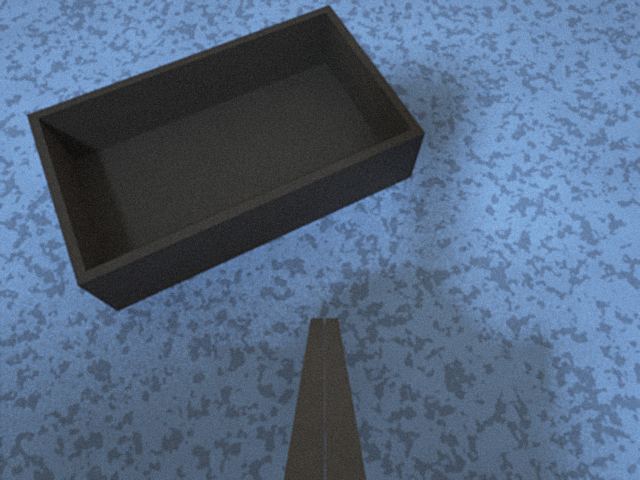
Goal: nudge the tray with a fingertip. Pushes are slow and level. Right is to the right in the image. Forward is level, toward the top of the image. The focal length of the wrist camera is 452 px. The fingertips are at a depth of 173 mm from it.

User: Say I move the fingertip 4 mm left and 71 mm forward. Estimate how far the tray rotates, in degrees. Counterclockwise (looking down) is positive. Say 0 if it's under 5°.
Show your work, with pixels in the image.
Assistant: The push goes from (324, 323) to (314, 166).
In the image, it goes mostly up.
The center of mass is at (232, 154). Projected to the push's height, it's at (231, 150).
The push's line passes right of the center of mass.
Pushing up, right of the center of mass, turns it counterclockwise.
Answer: 13

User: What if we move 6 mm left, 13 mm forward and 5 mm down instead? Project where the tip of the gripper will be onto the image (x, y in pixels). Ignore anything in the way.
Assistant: (310, 293)
